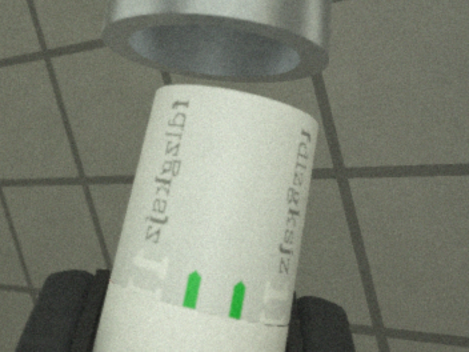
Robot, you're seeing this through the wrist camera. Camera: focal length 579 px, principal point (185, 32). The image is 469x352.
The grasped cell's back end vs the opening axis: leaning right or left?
Left
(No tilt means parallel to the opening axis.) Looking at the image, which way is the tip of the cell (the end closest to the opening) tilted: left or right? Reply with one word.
right
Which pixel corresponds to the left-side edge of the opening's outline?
(129, 44)
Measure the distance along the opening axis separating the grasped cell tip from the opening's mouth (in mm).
8 mm
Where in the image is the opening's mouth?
(213, 53)
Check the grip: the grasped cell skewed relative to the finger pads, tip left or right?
Right
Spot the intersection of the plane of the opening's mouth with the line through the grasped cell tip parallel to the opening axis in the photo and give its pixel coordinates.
(241, 59)
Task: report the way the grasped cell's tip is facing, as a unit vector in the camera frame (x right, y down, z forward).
[0.22, -0.92, 0.31]
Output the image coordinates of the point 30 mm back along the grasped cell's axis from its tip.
(195, 311)
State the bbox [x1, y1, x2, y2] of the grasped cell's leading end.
[156, 82, 318, 130]
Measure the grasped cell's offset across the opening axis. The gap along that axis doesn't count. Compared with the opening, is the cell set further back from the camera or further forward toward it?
Further back
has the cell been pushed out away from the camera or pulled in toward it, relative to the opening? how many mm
pushed out away from the camera, 2 mm
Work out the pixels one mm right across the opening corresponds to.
6.2
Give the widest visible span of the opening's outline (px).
171 px
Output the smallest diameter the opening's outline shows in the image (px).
49 px
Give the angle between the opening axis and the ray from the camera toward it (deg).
74°
